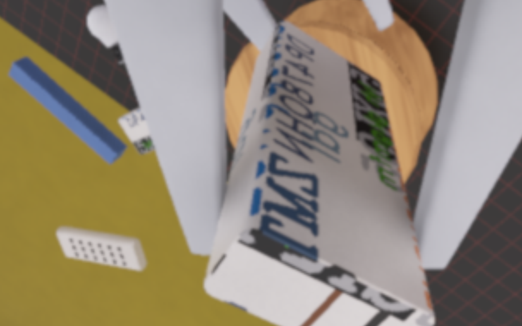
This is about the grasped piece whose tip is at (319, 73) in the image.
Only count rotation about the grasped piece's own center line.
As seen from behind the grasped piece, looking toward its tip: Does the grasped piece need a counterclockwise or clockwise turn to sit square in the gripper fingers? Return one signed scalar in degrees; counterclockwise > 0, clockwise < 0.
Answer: +29
